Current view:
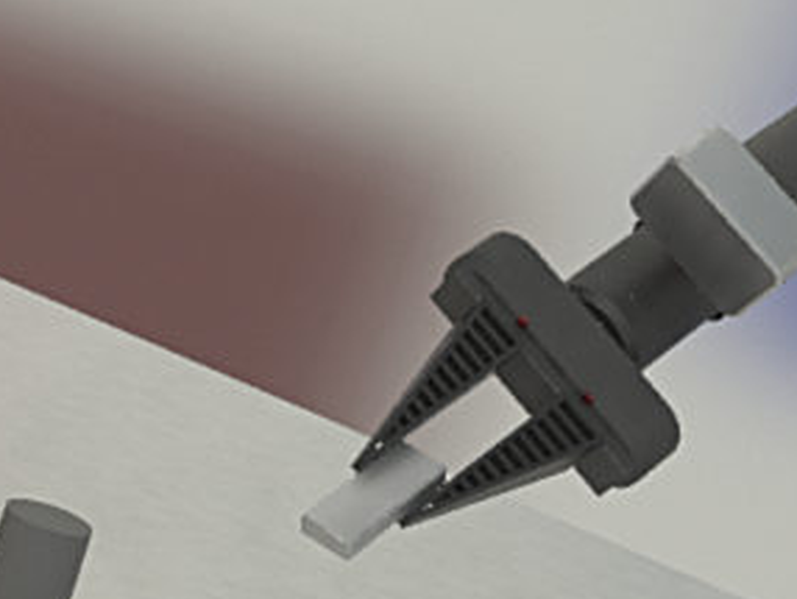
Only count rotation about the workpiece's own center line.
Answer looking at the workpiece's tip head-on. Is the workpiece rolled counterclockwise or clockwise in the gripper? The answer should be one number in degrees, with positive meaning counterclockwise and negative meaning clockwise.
28
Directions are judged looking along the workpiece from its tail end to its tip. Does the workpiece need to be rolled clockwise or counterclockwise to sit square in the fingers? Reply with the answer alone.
Counterclockwise
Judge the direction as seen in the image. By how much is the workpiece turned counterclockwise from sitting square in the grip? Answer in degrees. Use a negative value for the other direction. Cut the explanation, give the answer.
28
